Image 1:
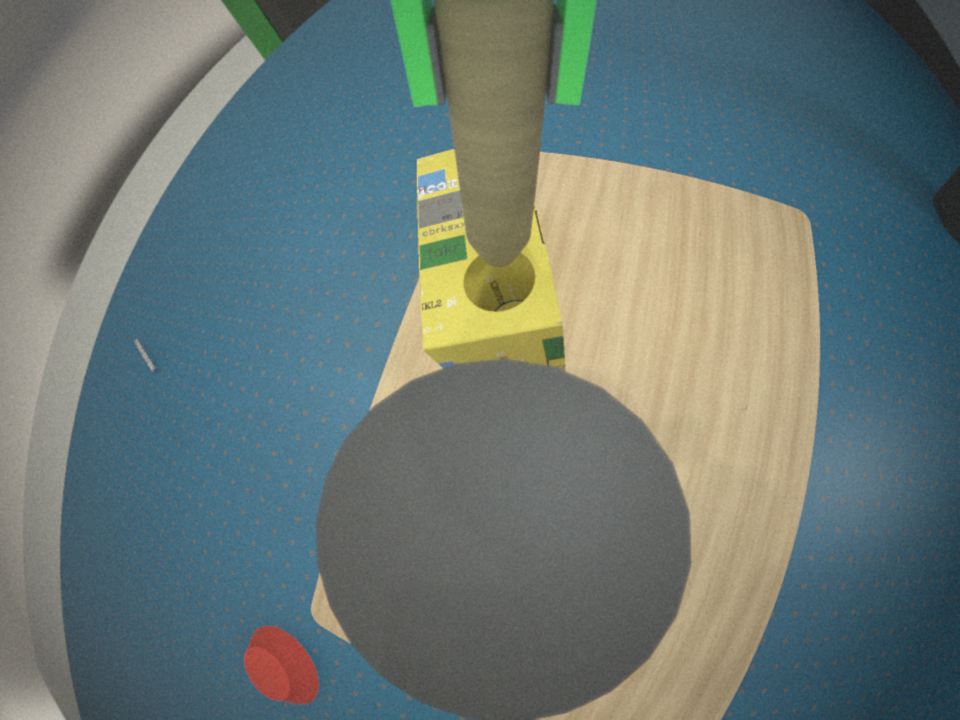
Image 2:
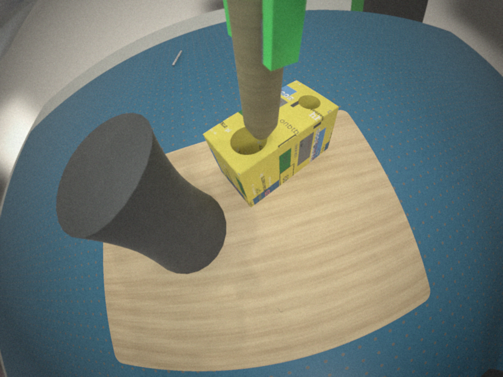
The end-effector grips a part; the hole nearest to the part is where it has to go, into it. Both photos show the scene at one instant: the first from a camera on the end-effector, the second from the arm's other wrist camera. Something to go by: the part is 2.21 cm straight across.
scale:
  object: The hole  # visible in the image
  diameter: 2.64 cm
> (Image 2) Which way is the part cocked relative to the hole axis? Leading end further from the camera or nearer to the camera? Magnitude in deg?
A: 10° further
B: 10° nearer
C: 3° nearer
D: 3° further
A
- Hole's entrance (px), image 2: [248, 139]
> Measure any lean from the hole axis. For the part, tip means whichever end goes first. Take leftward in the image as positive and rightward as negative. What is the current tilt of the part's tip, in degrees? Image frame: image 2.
4°
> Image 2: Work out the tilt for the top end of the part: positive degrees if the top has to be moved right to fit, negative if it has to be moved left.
-4°
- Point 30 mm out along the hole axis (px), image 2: [241, 107]
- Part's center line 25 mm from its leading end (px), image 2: [260, 108]
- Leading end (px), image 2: [260, 131]
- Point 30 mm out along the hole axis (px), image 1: [480, 229]
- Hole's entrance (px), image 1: [498, 278]
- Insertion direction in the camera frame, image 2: [0.13, 0.44, 0.89]
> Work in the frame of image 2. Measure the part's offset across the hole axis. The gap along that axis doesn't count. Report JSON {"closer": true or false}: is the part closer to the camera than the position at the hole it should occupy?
{"closer": false}
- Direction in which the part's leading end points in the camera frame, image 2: [0.04, 0.30, 0.95]
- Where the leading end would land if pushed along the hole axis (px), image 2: [261, 133]
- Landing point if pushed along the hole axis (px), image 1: [499, 254]
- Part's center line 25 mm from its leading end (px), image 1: [498, 208]
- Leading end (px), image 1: [498, 251]
